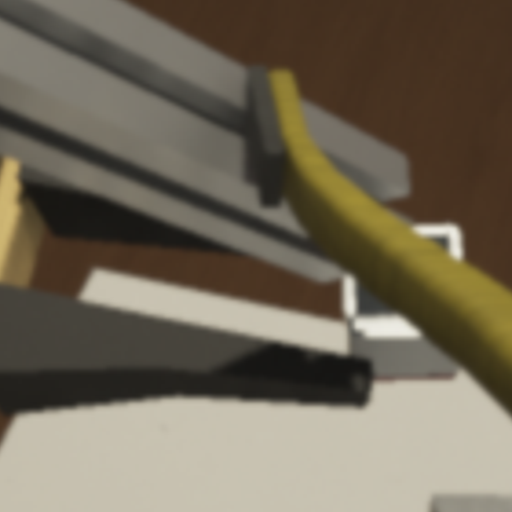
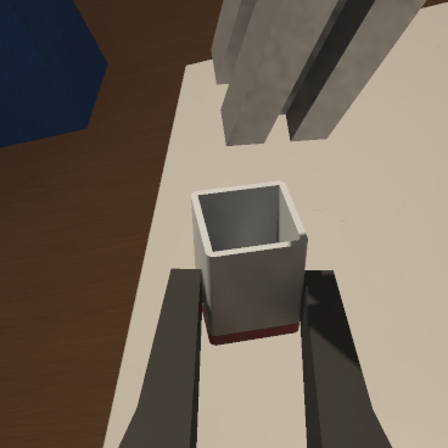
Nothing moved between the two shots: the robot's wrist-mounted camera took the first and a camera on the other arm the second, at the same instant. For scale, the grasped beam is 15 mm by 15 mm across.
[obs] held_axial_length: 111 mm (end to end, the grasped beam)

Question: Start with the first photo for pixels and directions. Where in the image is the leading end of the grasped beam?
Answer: x=363, y=219
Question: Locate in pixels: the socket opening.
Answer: x=403, y=280
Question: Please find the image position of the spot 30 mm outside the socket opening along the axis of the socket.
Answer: x=409, y=203
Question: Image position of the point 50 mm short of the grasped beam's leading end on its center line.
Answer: x=124, y=108
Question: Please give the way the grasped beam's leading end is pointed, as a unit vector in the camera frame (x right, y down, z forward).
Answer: [0.67, 0.31, 0.67]
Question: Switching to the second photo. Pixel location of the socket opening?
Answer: x=247, y=216
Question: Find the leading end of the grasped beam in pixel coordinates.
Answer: x=269, y=94
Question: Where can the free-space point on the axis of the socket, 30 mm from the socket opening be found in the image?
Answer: x=250, y=62
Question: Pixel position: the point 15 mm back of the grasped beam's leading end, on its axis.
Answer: x=295, y=37
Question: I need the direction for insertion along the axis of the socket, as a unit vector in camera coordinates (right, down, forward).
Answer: [-0.01, 0.69, 0.73]
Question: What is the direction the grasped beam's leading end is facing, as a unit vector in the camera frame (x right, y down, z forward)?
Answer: [-0.19, 0.20, 0.96]
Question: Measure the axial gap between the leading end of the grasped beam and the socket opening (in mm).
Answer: 28.2 mm
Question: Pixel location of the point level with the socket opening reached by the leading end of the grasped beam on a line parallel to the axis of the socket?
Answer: x=263, y=238
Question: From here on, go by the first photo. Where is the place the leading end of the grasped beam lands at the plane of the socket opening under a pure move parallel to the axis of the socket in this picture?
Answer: x=363, y=290
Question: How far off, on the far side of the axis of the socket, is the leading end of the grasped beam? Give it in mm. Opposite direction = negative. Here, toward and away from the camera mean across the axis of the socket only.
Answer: -2.0
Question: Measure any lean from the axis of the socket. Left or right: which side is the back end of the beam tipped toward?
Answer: Left
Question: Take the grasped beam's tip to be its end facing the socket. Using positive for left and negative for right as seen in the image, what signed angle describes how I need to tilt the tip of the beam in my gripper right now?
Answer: 32°
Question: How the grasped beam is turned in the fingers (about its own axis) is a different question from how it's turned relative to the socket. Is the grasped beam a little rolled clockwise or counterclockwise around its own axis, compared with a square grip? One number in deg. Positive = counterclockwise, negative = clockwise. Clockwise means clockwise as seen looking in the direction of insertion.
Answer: +1
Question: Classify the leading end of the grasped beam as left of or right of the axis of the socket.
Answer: Left
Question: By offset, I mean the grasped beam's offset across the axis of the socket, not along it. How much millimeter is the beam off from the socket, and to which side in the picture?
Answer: 6.1 mm to the left
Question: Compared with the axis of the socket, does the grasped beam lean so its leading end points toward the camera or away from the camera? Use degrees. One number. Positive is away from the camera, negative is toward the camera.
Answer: +8
